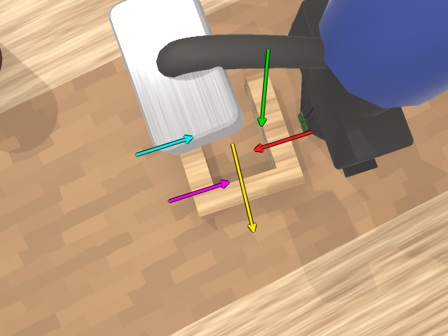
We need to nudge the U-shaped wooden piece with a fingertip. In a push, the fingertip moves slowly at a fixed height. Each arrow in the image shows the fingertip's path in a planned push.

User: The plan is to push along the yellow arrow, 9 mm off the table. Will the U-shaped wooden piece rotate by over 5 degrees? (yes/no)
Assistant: no
